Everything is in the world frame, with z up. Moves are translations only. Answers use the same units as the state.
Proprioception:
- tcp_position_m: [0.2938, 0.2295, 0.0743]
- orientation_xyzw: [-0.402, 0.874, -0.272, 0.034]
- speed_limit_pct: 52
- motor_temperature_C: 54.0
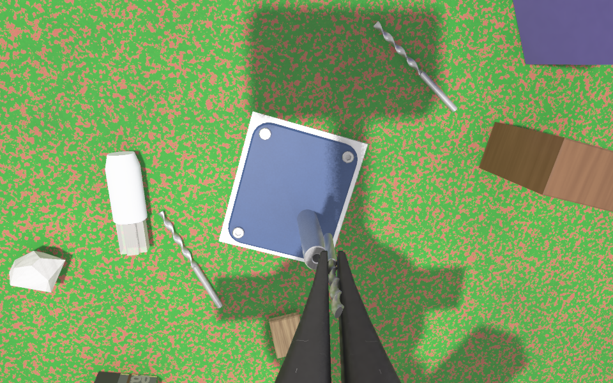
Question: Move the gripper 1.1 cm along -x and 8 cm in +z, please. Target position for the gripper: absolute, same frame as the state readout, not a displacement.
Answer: [0.2828, 0.2295, 0.1543]
